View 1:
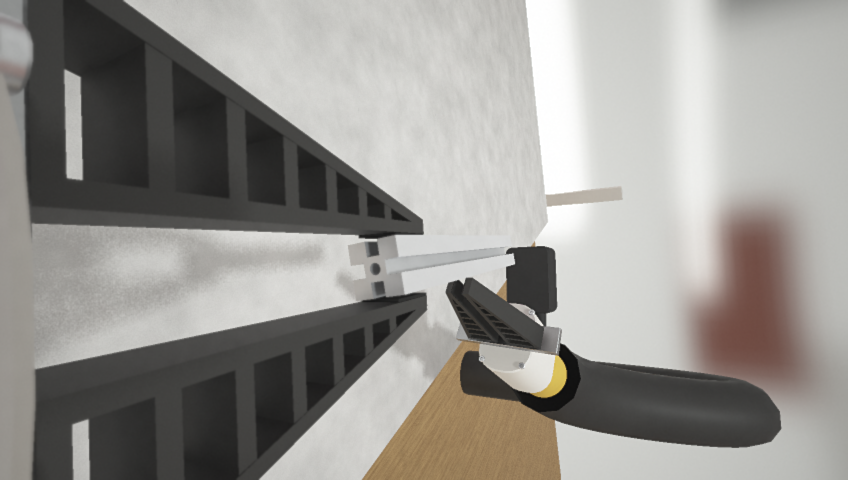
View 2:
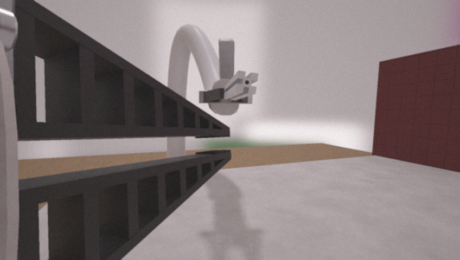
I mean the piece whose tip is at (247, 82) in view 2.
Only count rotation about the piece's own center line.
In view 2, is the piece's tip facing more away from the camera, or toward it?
toward
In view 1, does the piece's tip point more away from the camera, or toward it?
away
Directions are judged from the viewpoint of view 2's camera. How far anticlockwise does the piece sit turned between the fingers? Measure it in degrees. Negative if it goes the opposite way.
-7
